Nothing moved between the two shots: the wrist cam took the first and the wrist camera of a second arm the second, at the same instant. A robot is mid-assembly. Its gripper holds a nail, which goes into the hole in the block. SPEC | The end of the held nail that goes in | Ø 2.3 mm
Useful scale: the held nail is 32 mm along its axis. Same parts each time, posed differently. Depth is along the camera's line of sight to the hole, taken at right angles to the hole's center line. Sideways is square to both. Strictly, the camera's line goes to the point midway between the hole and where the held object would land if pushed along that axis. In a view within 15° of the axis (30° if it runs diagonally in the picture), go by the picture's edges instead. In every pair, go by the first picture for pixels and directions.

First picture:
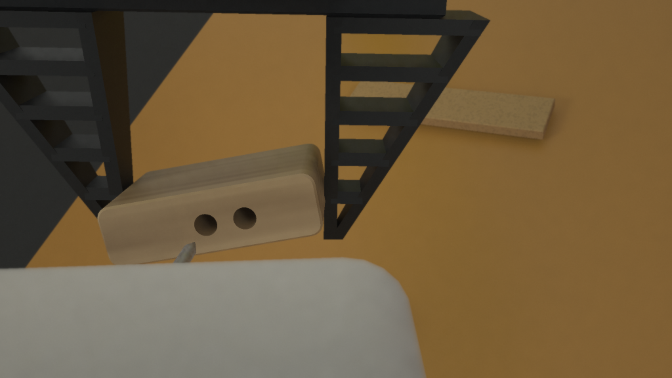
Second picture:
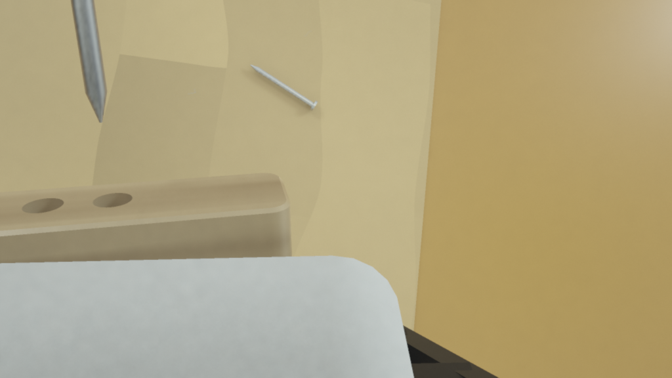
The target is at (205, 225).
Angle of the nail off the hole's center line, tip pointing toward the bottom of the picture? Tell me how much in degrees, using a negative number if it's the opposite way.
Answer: 0
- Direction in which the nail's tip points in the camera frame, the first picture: [0.01, -0.28, 0.96]

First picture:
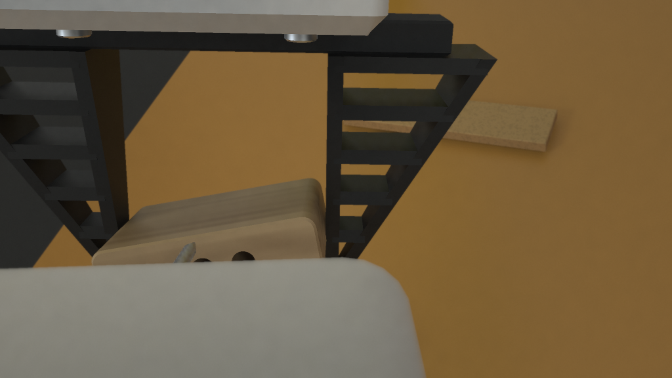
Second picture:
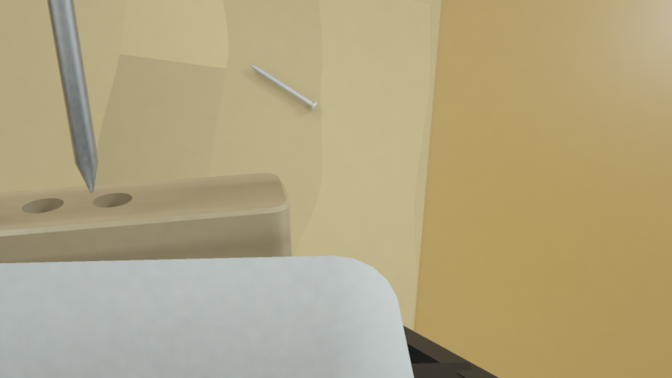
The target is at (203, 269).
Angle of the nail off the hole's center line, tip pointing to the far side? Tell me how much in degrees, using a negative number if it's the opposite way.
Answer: 0
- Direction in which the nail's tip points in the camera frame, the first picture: [0.01, -0.28, 0.96]

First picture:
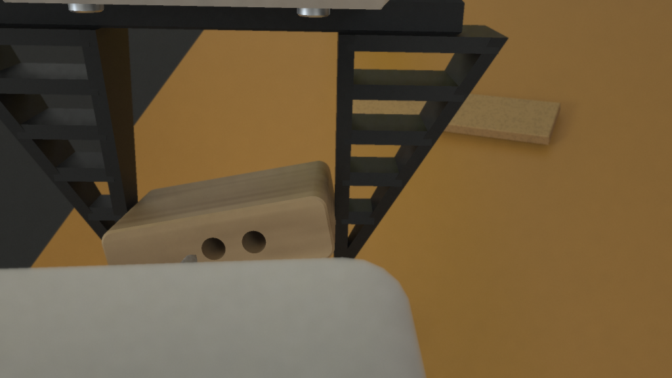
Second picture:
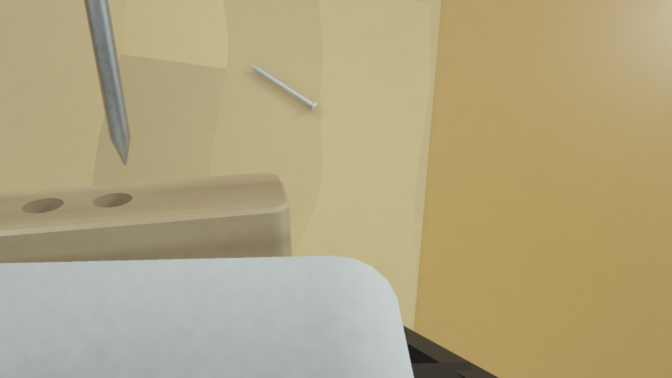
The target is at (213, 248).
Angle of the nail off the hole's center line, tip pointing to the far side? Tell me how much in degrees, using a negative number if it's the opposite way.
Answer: 5
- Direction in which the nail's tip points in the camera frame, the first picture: [0.01, -0.17, 0.98]

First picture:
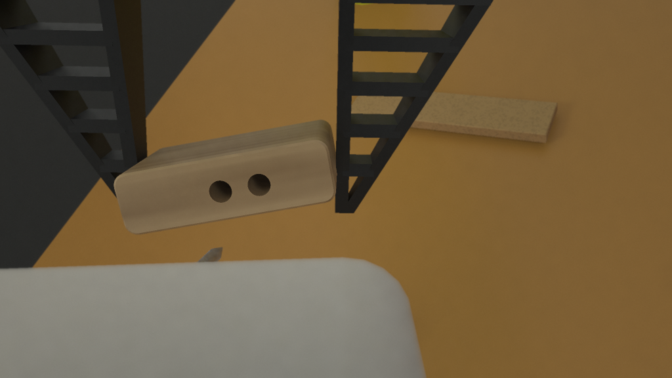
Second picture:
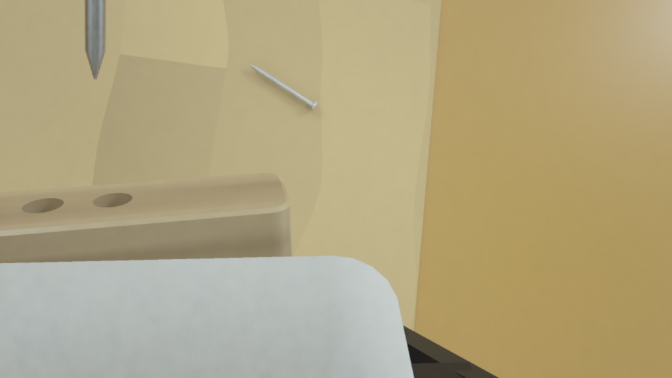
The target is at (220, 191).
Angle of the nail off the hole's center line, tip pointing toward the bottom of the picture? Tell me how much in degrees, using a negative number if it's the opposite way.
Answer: 1
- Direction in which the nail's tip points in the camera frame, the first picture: [0.17, -0.24, 0.96]

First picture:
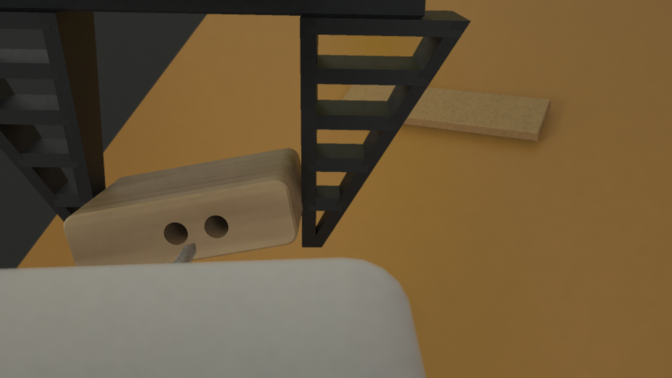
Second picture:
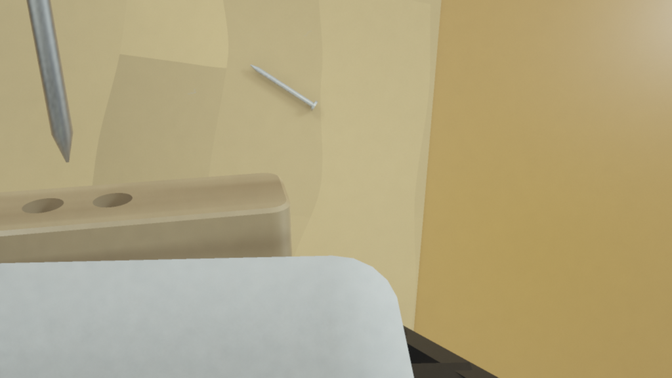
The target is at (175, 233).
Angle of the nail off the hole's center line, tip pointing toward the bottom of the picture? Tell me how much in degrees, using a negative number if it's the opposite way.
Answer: 0
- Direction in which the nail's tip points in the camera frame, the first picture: [0.01, -0.27, 0.96]

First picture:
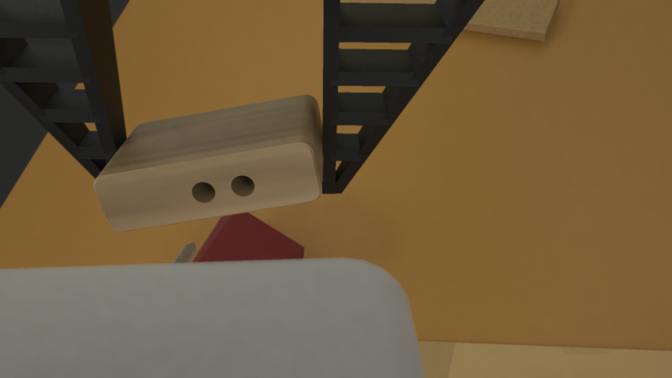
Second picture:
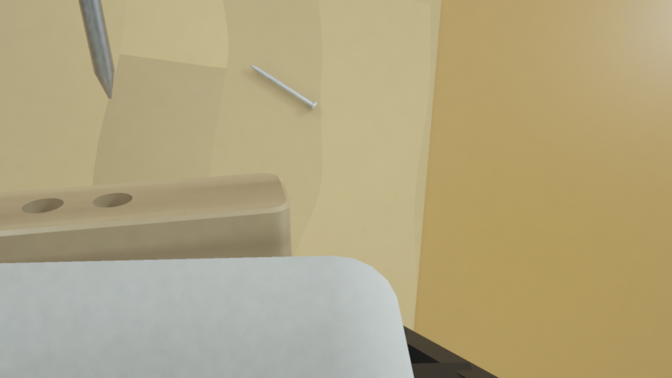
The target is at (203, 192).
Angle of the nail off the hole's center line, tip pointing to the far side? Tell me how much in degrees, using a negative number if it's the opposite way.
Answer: 10
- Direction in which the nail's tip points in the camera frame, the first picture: [0.01, -0.28, 0.96]
